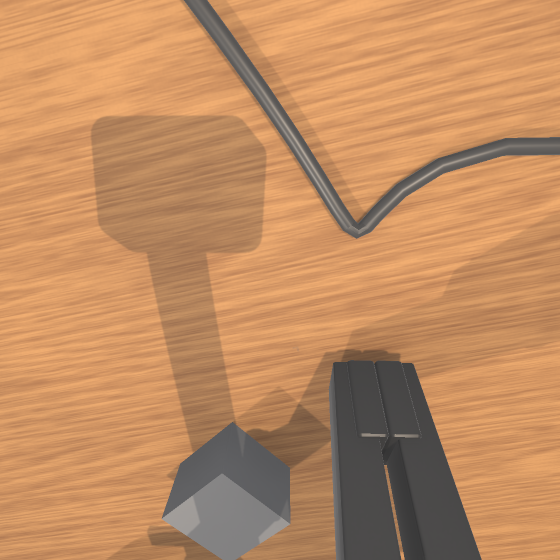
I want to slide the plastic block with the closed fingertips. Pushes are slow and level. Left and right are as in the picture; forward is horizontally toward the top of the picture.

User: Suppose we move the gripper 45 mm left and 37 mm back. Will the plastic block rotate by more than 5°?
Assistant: Yes.

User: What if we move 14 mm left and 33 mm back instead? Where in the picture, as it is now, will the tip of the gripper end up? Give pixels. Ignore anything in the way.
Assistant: (320, 454)
